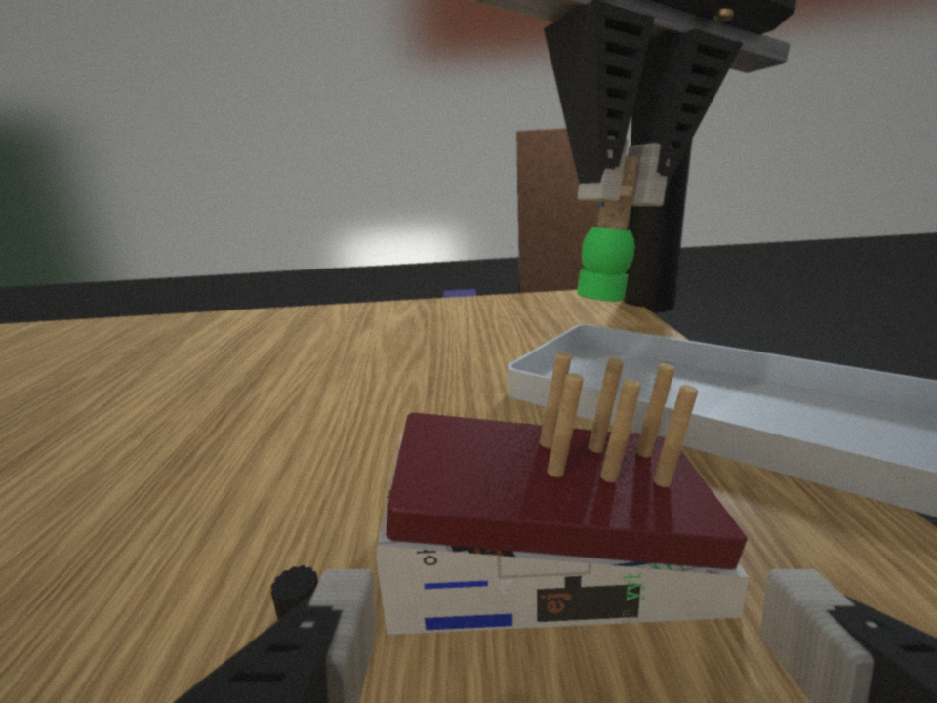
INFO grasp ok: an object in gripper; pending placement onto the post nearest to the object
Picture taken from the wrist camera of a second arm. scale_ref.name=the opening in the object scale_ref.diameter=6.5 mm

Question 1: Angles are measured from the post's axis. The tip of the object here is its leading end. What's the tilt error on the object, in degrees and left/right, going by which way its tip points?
1.9° right
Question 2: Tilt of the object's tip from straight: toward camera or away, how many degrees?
Toward, 3.6°
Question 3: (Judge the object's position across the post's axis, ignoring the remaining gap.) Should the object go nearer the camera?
Yes
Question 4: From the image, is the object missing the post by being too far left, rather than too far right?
No
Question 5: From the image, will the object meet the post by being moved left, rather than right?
Yes
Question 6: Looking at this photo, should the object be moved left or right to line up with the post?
It should be moved left.
